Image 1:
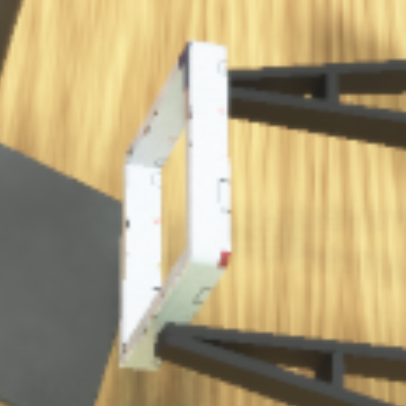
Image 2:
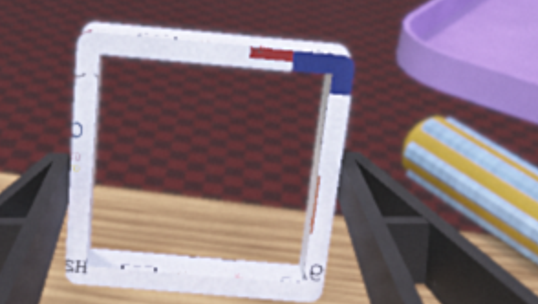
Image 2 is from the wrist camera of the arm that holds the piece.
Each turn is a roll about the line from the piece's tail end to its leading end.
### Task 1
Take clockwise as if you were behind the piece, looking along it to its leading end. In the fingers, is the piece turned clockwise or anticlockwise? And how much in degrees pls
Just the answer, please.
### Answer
5.5° clockwise
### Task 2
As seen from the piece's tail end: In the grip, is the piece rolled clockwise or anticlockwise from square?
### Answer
clockwise
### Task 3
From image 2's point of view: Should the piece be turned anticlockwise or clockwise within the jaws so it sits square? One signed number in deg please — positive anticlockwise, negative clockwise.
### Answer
5.5
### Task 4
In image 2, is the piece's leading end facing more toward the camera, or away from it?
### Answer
away
